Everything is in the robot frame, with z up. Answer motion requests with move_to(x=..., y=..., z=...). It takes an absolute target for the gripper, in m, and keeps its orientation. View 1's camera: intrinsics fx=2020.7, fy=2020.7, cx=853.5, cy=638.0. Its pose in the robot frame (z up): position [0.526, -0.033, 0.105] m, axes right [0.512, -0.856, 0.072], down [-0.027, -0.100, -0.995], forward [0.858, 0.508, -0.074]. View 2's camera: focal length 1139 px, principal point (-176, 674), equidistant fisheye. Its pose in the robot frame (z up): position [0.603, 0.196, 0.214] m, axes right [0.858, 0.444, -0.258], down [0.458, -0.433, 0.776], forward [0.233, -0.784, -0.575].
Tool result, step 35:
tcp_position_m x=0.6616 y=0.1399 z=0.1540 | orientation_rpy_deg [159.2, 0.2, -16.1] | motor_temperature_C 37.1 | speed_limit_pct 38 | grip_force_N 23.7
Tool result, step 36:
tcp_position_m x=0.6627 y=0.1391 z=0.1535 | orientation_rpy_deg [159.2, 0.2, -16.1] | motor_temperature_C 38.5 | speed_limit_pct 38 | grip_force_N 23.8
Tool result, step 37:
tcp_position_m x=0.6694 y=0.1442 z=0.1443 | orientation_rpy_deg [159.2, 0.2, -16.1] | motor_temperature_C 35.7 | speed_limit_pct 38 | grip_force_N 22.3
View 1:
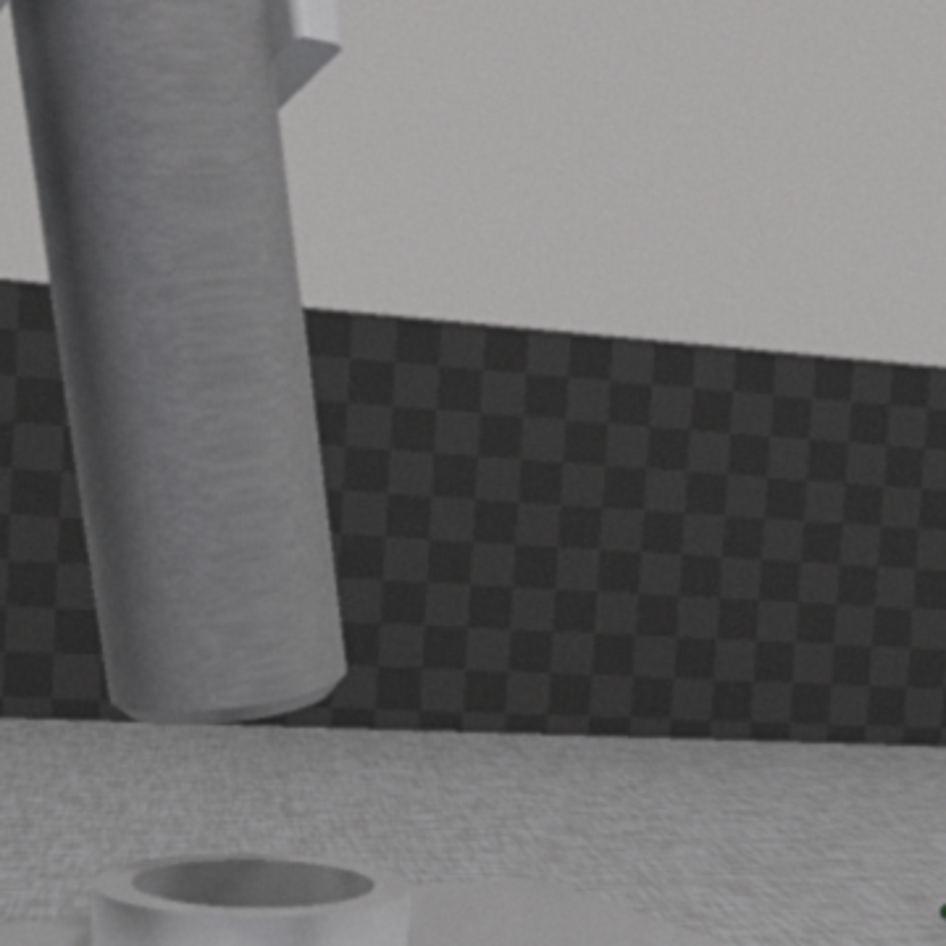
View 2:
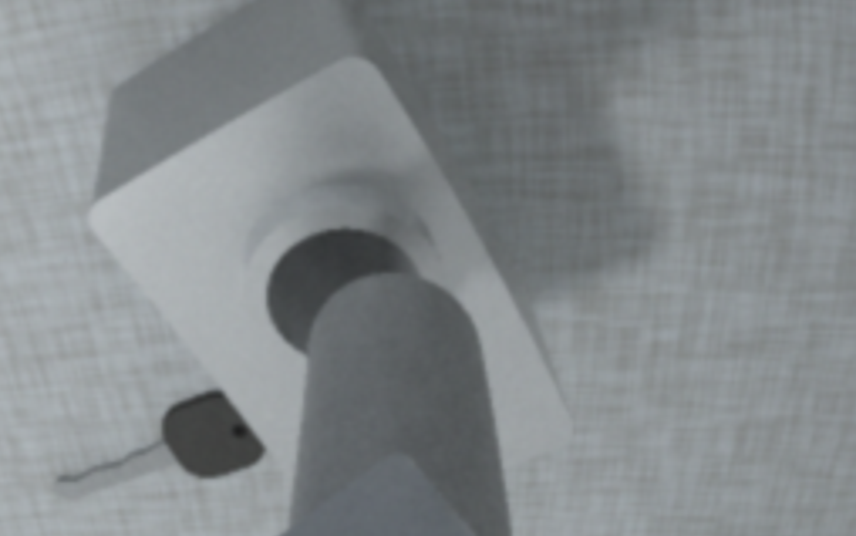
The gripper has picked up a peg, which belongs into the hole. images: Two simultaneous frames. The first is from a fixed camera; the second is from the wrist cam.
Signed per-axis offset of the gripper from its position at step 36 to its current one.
x=0.0067 y=0.0051 z=-0.0092
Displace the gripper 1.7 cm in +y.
move_to(x=0.6694, y=0.1612, z=0.1443)
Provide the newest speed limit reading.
38%
